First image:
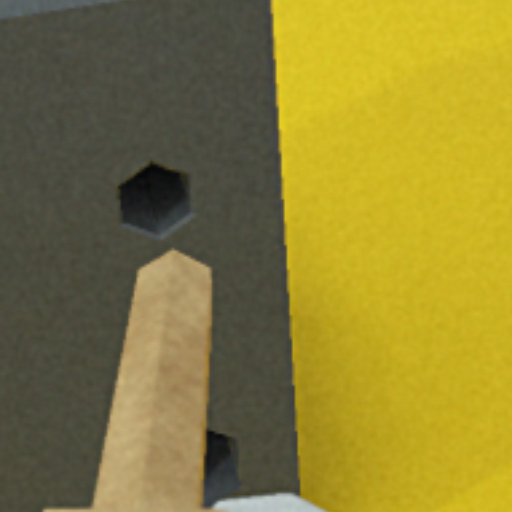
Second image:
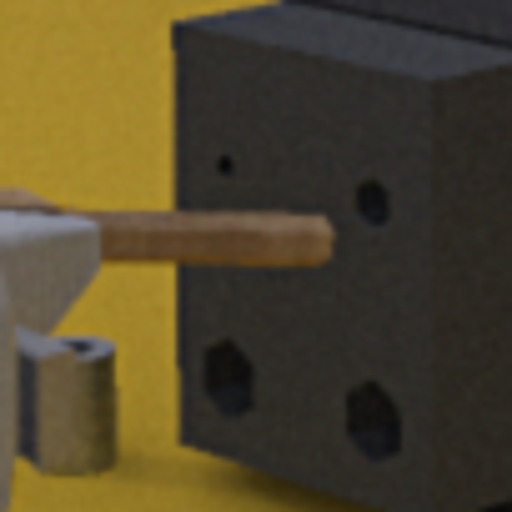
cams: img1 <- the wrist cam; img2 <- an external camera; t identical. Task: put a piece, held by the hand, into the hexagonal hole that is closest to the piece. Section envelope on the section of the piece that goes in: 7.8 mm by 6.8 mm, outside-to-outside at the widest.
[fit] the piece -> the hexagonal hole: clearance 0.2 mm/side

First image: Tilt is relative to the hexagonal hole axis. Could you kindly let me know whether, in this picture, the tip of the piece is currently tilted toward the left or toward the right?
The tip is tilted toward the right.
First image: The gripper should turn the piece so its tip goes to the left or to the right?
So the tip goes to the left.
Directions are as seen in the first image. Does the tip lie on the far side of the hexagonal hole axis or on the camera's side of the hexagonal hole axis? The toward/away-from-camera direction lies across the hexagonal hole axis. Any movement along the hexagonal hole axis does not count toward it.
Far side
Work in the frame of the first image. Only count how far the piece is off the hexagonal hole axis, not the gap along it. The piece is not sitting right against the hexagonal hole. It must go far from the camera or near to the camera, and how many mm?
Near to the camera, by 3.8 mm.
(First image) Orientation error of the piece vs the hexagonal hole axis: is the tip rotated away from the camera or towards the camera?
Away
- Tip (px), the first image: [175, 286]
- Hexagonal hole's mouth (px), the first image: [156, 201]
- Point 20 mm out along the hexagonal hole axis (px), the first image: [186, 305]
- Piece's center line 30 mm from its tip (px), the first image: [157, 439]
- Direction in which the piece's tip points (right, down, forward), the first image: [0.13, -0.36, 0.92]
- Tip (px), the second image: [321, 240]
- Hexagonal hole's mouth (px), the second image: [371, 203]
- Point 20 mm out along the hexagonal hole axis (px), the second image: [273, 227]
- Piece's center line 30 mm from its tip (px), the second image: [148, 237]
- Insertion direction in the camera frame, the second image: [0.63, -0.17, 0.76]
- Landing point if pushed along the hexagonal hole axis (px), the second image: [372, 228]
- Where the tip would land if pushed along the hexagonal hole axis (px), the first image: [160, 234]
